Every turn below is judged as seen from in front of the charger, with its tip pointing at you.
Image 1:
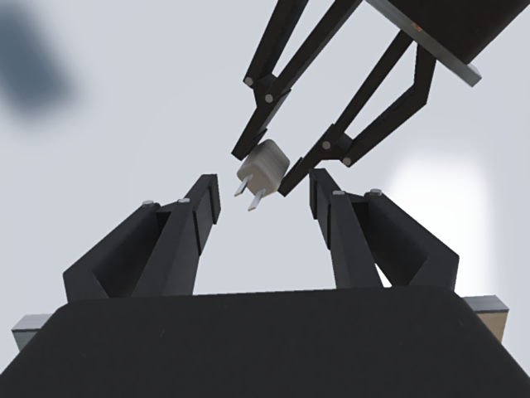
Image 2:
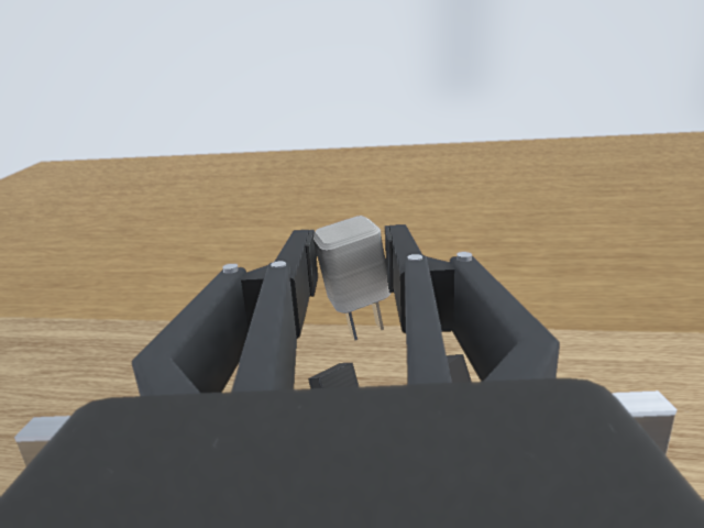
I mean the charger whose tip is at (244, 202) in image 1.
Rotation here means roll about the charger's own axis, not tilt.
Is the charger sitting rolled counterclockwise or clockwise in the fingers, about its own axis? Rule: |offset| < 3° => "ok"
clockwise
